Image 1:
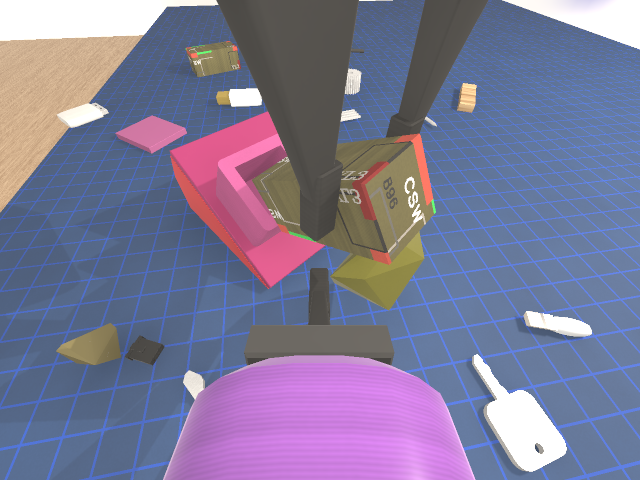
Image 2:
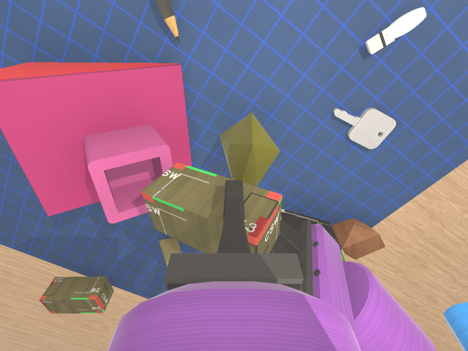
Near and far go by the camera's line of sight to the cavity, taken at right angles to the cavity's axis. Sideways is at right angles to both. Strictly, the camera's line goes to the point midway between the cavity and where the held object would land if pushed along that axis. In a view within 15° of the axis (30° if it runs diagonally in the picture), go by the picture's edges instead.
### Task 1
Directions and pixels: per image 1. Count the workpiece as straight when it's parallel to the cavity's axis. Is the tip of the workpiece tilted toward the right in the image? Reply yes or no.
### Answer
no
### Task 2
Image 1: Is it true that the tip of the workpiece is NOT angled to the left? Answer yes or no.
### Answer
no
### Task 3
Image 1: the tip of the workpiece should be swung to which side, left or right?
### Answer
right
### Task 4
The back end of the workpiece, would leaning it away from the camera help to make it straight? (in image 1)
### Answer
Yes
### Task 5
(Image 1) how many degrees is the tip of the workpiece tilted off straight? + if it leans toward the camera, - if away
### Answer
-13°
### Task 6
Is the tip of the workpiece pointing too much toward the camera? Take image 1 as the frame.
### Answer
No
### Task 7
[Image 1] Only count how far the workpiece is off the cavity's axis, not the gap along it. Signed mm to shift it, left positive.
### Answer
9.4 mm
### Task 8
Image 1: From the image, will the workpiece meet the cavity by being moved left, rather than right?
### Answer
Yes
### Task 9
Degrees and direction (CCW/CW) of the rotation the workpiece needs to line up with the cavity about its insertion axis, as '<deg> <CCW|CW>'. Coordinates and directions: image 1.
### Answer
5 CW
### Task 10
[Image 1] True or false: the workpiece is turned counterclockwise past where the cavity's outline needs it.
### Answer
True
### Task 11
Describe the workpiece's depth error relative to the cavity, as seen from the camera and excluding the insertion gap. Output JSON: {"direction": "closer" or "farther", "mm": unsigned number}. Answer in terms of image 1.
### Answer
{"direction": "closer", "mm": 9.0}
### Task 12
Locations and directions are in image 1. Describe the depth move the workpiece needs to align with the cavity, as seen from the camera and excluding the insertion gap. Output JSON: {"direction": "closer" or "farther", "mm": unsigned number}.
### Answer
{"direction": "farther", "mm": 9.0}
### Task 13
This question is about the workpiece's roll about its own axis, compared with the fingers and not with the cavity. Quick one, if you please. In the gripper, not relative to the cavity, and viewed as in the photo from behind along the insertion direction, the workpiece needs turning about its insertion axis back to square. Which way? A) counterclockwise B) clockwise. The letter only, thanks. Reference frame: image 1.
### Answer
B
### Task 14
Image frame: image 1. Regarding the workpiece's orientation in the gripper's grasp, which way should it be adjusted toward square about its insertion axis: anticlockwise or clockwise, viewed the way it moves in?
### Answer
Clockwise
